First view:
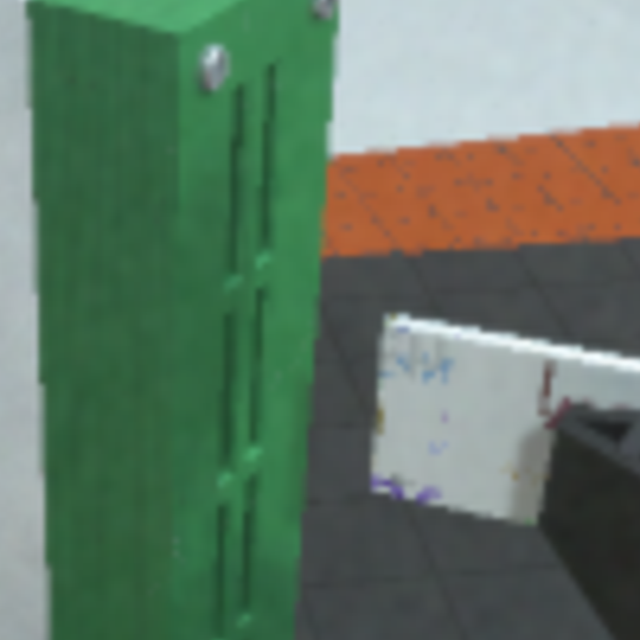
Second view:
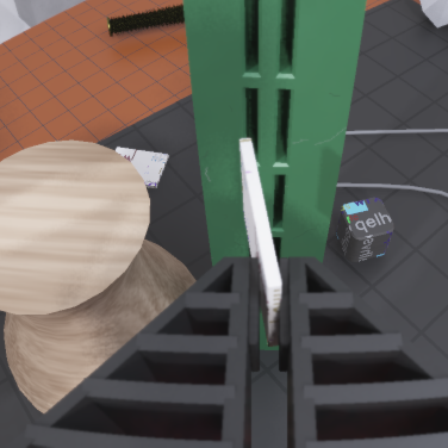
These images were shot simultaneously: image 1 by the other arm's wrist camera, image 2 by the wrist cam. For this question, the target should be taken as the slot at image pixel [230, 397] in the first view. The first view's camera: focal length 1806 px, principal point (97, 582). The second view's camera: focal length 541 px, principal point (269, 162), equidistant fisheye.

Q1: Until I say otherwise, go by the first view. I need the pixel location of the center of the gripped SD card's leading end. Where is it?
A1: (378, 405)
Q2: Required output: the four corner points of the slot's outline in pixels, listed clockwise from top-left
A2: (227, 318), (239, 308), (232, 471), (221, 482)
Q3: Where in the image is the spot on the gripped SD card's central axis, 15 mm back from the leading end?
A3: (501, 429)
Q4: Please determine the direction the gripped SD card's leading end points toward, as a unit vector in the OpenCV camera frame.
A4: [-0.92, -0.23, 0.33]
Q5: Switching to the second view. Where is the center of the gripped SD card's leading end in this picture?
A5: (247, 179)
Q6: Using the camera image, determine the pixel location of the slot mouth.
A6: (251, 129)
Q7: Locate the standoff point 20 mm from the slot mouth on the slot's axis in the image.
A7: (247, 195)
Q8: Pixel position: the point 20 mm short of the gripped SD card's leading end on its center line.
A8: (262, 261)
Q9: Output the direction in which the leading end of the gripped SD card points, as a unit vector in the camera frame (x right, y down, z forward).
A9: [-0.17, -0.73, 0.66]
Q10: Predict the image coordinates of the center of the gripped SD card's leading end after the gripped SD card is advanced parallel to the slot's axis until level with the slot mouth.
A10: (252, 110)
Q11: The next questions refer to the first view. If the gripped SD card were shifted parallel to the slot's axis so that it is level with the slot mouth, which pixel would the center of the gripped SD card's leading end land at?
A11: (232, 356)
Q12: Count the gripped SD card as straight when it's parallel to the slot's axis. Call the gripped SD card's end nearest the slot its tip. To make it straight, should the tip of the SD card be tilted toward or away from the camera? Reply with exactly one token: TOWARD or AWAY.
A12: AWAY
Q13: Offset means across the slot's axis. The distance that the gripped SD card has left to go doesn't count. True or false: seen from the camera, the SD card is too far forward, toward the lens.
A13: True
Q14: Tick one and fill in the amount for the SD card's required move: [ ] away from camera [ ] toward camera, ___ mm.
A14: Away from camera, 3.5 mm
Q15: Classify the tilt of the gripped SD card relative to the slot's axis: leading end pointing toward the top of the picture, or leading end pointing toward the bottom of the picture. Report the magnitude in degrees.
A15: 7.1° down
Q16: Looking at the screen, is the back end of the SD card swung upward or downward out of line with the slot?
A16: upward
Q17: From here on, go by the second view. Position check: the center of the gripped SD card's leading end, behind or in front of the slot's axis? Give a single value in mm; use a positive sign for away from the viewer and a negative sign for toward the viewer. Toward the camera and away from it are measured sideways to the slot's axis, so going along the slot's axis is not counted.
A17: -6.2
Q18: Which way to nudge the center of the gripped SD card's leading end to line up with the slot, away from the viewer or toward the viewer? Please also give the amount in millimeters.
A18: 6.2 mm away
